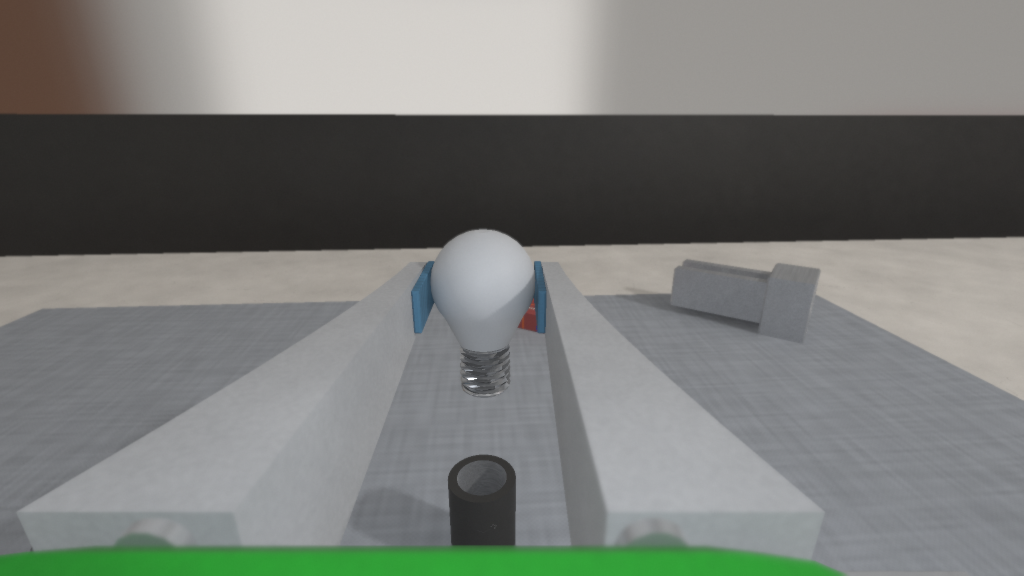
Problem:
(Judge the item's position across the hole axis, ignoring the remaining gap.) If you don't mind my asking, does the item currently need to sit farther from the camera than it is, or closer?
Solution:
closer
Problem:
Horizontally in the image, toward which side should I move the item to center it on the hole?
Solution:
The left.
